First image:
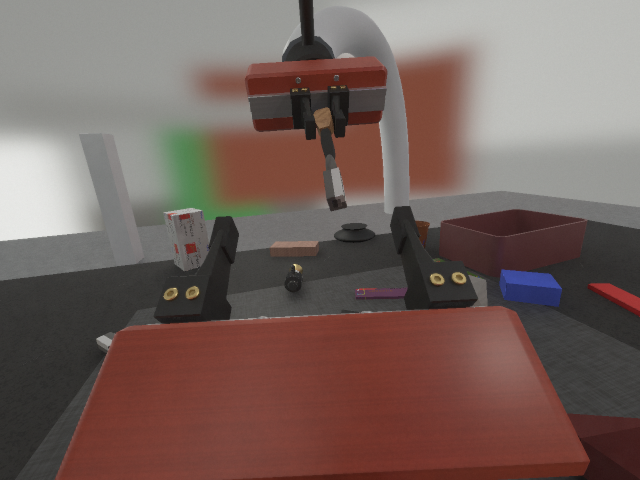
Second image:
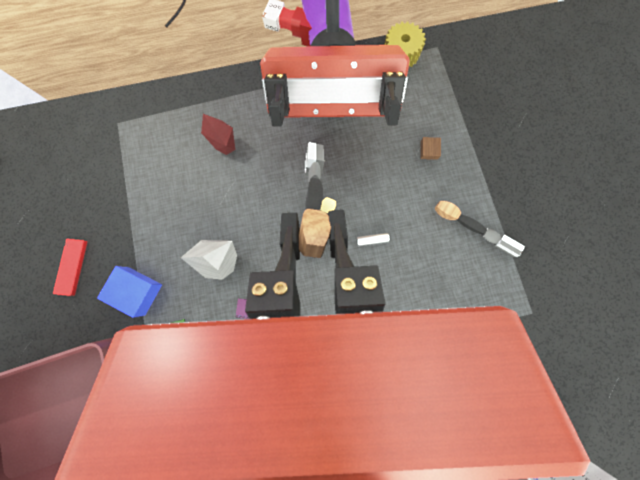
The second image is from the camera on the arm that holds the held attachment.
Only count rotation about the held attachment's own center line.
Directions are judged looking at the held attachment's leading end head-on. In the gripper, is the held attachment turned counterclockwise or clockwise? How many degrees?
14° counterclockwise

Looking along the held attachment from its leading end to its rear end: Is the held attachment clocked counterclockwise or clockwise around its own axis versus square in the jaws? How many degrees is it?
14° counterclockwise

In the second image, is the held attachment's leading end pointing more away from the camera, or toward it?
Away

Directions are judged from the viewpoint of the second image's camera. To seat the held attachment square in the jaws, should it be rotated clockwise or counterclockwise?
Counterclockwise

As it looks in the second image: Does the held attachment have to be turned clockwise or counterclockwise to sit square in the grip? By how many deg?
14° counterclockwise
